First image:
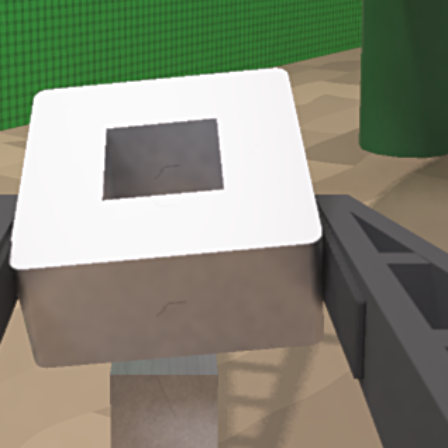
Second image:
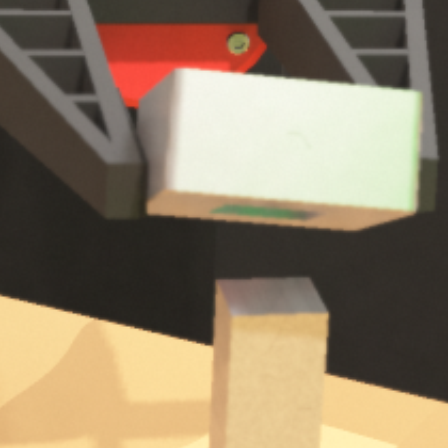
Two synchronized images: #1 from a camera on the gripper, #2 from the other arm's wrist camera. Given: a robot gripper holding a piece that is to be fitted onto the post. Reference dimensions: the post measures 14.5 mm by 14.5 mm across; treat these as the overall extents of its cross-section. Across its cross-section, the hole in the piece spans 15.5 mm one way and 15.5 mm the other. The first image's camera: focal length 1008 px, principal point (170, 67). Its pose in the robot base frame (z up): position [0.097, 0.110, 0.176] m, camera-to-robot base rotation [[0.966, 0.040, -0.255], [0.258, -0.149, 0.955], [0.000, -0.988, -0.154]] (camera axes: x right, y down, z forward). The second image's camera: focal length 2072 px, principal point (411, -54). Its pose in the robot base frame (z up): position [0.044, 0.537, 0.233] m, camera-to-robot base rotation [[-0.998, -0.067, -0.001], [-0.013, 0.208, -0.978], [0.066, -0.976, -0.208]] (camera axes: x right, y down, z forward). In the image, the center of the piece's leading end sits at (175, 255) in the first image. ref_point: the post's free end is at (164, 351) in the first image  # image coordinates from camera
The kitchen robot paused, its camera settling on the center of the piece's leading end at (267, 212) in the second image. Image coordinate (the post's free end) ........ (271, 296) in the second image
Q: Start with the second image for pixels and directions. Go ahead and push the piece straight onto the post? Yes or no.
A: No. Swing the piece's upper end 25° toward the camera, pivoting on its lower end. Shift the piece 1.3 mm right and 1.3 mm away from the camera. Then slide it straight on.
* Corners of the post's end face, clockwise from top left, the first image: (115, 330), (213, 330), (218, 374), (109, 374)
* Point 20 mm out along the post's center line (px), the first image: (164, 214)
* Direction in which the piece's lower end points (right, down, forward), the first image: [0.10, 0.83, 0.54]
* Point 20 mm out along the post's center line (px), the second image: (278, 170)
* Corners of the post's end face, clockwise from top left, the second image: (216, 279), (309, 277), (328, 313), (232, 316)
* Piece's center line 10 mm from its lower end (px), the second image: (272, 146)
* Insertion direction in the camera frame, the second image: [-0.07, 0.98, 0.21]
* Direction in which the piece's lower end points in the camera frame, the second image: [-0.06, 0.97, -0.22]
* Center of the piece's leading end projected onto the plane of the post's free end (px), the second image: (262, 299)
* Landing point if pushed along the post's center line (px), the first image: (175, 348)

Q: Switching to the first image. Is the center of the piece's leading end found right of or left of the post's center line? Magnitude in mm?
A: 1.6 mm right
